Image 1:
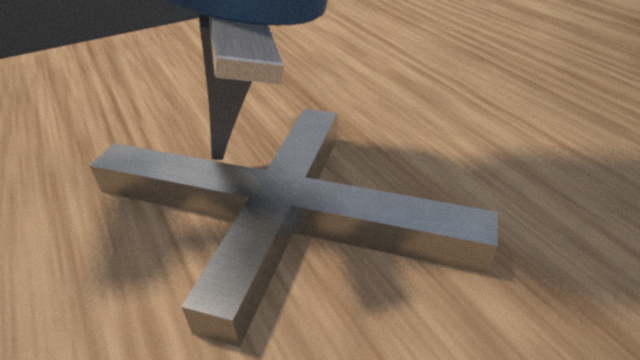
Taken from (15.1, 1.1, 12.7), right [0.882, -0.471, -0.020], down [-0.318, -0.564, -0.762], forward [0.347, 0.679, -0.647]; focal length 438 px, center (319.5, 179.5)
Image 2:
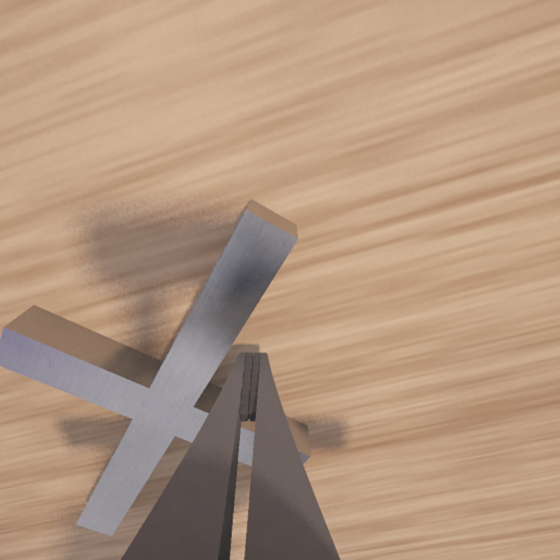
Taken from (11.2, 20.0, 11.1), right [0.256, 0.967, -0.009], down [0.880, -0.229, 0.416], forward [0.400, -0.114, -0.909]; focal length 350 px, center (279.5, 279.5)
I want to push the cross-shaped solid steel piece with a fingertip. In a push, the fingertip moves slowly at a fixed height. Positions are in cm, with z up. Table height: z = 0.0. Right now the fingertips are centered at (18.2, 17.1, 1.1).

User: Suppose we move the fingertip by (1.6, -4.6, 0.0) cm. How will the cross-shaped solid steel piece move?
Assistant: It slides along with almost no turn.

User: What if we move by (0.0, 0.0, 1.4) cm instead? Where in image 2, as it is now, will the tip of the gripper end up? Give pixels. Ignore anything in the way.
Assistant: (250, 384)

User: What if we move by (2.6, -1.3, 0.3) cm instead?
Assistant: (238, 424)

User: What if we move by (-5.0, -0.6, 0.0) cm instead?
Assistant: (184, 225)
